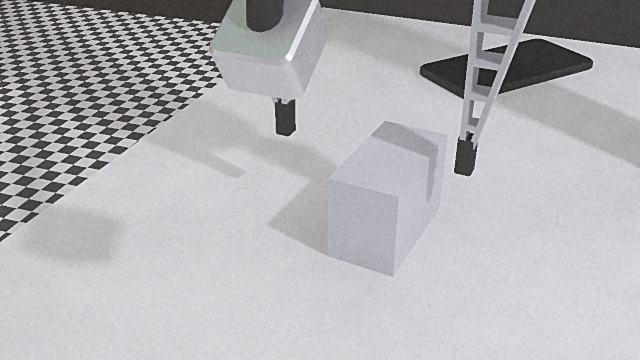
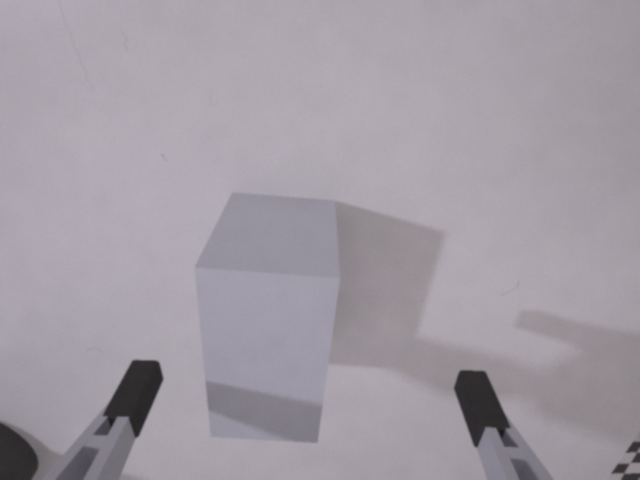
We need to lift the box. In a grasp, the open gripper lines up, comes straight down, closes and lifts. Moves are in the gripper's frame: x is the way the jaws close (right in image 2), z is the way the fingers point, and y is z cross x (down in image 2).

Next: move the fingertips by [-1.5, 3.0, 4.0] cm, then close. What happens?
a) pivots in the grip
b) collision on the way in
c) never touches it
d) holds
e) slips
d

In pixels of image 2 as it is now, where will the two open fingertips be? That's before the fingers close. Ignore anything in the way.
[170, 346] and [386, 353]

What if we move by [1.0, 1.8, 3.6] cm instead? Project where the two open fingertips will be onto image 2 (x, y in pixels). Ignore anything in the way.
[220, 335] and [446, 342]

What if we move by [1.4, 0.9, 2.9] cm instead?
[224, 331] and [464, 338]

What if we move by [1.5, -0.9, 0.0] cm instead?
[201, 353] and [503, 363]

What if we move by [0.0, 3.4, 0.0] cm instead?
[176, 429] and [437, 437]
